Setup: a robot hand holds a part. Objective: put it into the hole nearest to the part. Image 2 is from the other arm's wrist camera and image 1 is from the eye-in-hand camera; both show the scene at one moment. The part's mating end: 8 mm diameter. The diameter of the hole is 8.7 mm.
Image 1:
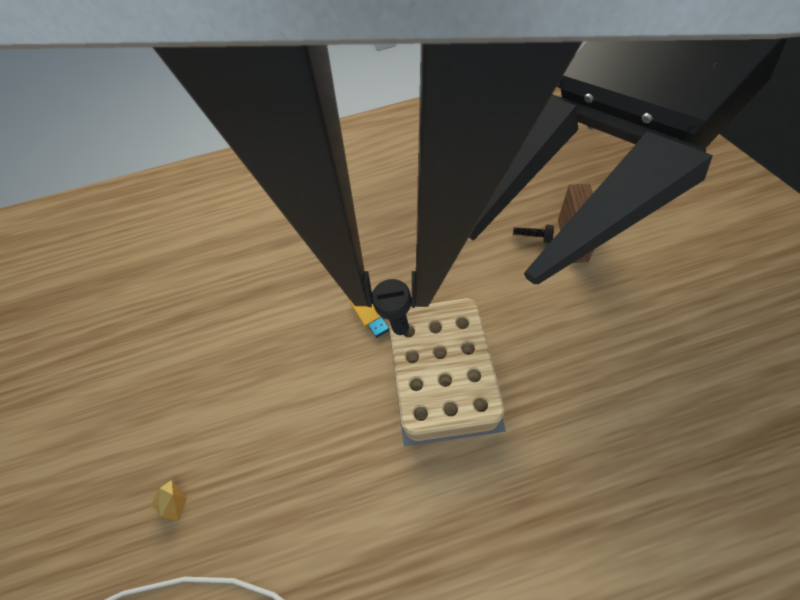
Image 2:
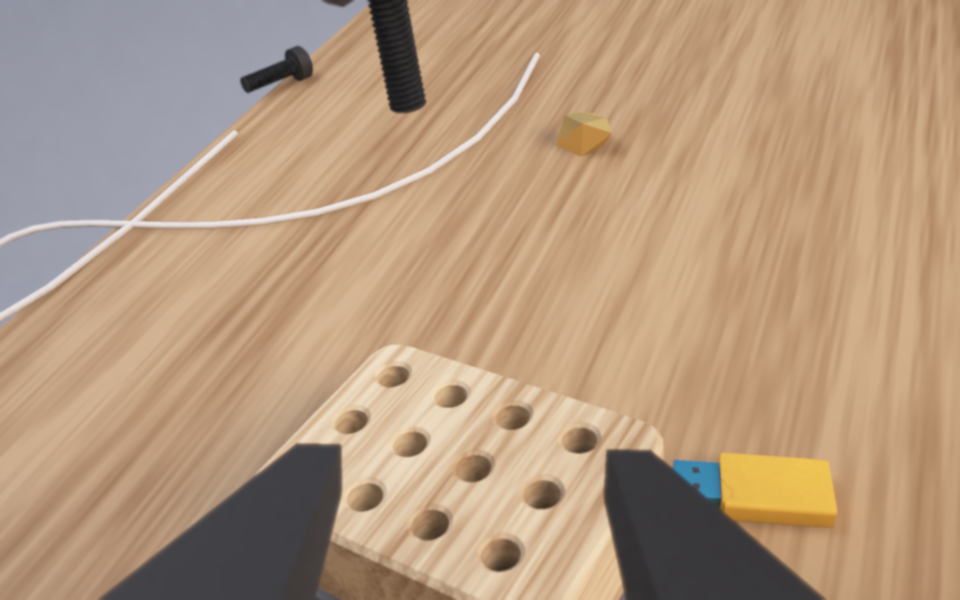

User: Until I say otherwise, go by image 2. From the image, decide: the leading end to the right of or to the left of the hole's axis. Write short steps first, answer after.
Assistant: Leading end at (408, 105), hole at (450, 393)
Gap along the axis ≈ 81.2 mm
Pushed straight in, it lands at (462, 392)
Its miss has a component of 11.7 px right
Scale that way ≈ 3.89 px/mm
Offset = 11.7 / 3.89 = 3.0 mm
Final answer: Right

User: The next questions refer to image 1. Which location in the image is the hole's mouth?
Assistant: (416, 384)

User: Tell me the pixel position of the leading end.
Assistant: (400, 327)

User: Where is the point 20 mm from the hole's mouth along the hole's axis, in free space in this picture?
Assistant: (414, 374)

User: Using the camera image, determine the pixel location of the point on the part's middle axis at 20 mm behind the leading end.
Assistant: (394, 308)

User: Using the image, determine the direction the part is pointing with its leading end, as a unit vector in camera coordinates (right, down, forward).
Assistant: [0.12, 0.45, 0.89]

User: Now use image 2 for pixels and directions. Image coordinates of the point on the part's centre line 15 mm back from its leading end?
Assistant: (394, 35)

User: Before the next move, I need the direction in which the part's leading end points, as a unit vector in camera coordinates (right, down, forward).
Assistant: [0.14, 0.81, 0.57]

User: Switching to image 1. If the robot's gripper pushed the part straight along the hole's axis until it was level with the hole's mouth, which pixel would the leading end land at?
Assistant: (413, 380)
